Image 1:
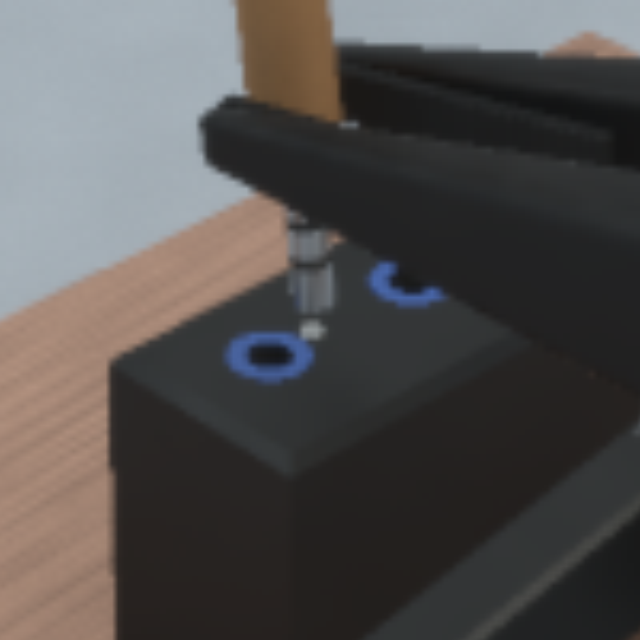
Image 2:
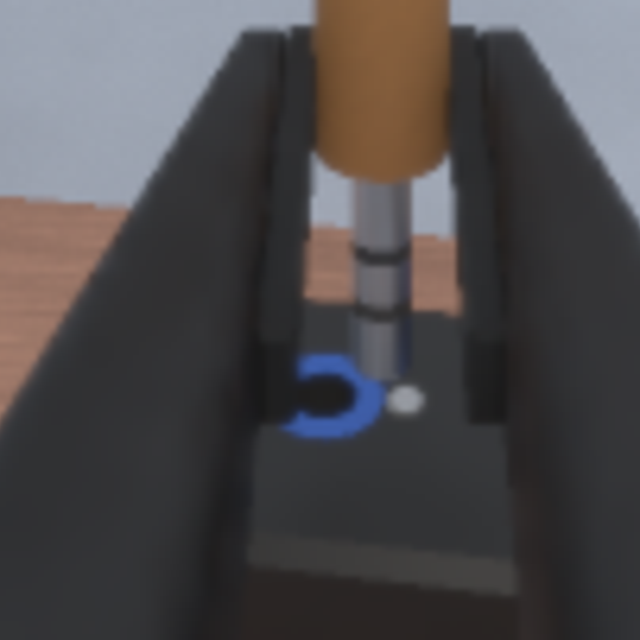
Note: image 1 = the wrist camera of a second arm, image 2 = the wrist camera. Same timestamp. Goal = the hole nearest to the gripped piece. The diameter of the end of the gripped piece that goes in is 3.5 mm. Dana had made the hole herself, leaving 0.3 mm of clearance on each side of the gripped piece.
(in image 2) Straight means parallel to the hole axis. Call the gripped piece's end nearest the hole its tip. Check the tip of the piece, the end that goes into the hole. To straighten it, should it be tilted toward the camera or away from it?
Away from it
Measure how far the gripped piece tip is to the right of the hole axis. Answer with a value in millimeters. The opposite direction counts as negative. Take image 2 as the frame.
3.3
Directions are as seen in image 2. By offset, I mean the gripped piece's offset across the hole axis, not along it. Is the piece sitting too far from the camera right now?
No
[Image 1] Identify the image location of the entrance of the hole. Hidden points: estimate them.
[269, 355]
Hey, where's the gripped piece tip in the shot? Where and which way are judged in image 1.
[316, 307]
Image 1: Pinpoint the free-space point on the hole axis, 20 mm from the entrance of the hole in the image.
[267, 142]
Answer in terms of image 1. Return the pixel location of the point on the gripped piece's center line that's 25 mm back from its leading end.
[284, 27]
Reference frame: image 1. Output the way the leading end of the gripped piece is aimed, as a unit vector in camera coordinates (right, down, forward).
[0.12, 0.94, 0.30]
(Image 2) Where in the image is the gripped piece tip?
[381, 369]
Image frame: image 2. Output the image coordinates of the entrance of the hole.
[324, 395]
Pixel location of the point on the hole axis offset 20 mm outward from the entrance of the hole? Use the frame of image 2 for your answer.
[322, 108]
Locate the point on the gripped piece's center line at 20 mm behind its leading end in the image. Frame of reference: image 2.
[382, 50]
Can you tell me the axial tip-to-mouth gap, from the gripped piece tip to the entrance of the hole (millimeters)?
3.8 mm
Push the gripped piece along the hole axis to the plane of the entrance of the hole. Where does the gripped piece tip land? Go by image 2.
[381, 422]
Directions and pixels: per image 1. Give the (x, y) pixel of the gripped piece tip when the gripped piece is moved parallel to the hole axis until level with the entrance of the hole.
[316, 347]
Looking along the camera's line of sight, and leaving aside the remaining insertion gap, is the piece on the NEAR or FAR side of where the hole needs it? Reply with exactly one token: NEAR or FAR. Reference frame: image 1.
FAR
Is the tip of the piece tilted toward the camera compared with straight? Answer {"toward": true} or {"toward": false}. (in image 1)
{"toward": true}
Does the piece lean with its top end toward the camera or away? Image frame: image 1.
away
